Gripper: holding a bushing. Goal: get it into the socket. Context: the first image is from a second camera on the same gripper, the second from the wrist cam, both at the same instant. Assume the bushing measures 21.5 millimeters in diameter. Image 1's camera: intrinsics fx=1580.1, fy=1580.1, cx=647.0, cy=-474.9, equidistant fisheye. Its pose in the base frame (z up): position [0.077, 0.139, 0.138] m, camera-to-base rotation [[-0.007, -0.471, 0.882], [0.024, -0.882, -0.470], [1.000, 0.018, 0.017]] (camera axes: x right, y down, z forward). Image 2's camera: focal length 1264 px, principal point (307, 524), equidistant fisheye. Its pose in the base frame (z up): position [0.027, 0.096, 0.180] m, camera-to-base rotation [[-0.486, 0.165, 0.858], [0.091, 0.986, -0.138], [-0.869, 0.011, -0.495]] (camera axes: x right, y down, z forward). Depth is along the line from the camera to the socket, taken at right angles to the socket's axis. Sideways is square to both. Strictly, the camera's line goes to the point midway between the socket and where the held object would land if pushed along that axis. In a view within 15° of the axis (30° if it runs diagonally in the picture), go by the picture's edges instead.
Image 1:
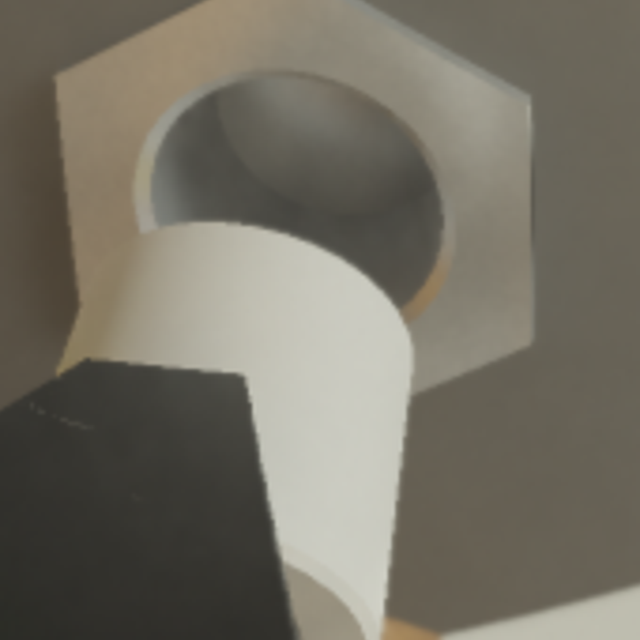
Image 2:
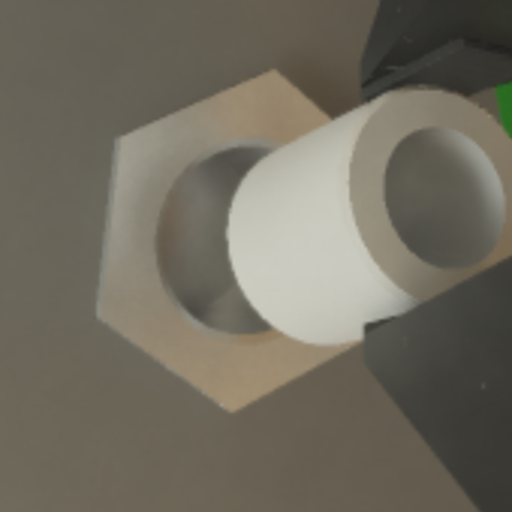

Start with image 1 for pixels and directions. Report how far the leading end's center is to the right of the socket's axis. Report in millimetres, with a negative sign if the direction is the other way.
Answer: +0.4

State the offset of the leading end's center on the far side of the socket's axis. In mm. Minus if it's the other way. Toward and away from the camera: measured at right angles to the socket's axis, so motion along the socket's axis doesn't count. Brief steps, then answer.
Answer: Image 1: leading end at (247, 340), socket at (292, 217)
Image 2: leading end at (321, 243), socket at (253, 241)
Let g be the gap along the axis, d the offset away from image 1's camera, and s the offset to the right in image 1
s ≈ 0.4 mm
In image 1 it looks 8.8 mm out along the axis: 0.51 g + 0.86 d = 8.8
In image 2 it looks -1.1 mm across the axis (down is positive): -0.95 d - 0.32 s = -1.1
Solving: g = 15.5 mm, d = 1.0 mm
Final answer: +1.0

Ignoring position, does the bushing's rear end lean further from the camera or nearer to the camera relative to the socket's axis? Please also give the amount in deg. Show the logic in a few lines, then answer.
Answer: Leading end at (247, 340)
10 mm back along its center line: (220, 456)
If it were straight, that would be at (212, 425)
The difference has a component of 29.4 px further from the camera
At about 12.32 px/mm, that's 29.4 / 12.32 = 2.4 mm
Its rear end leans asin(2.4 / 10) = 14° that way, so its leading end points nearer to the camera
Final answer: 14° further

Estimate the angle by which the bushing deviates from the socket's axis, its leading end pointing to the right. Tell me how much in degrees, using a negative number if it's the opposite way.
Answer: -7
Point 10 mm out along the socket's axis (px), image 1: (264, 284)
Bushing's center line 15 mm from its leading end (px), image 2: (400, 214)
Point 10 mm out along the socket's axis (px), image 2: (294, 248)
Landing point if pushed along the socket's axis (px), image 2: (254, 232)
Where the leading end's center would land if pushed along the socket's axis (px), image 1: (292, 230)
